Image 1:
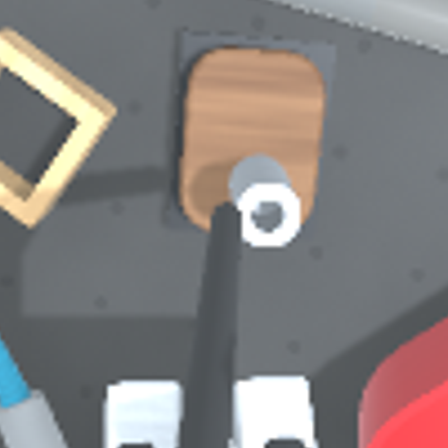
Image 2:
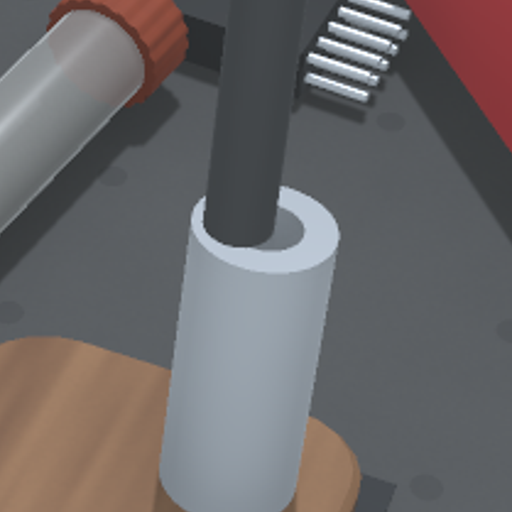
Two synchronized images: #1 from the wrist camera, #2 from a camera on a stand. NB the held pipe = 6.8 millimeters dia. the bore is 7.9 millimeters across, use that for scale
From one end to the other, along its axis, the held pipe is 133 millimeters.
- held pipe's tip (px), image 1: [227, 217]
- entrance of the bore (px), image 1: [268, 215]
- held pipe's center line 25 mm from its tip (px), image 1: [224, 247]
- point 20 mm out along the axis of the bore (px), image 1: [275, 238]
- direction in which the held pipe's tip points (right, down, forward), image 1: [0.05, -0.34, 0.94]
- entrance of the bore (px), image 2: [265, 226]
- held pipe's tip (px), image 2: [238, 224]
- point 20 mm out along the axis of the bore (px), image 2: [290, 58]
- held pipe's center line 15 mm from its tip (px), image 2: [255, 98]
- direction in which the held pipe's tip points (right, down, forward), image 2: [-0.04, 0.79, 0.61]
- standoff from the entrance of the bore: 6.7 mm
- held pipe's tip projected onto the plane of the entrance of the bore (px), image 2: [230, 279]
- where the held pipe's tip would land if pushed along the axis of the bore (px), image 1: [225, 210]

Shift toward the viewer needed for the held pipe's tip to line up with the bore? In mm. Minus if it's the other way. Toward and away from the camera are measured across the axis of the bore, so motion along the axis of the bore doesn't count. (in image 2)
-9.2

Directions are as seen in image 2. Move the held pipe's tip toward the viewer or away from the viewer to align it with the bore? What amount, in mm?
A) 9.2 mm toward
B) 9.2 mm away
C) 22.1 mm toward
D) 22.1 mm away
B

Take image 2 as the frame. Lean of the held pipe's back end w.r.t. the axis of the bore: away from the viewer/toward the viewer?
toward

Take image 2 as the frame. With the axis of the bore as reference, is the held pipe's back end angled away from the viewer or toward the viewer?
toward

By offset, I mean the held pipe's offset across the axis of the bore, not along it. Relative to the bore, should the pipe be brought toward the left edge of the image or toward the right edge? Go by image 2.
It should be brought toward the right edge.

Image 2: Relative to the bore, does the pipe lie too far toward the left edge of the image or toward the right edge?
It lies too far toward the left edge.
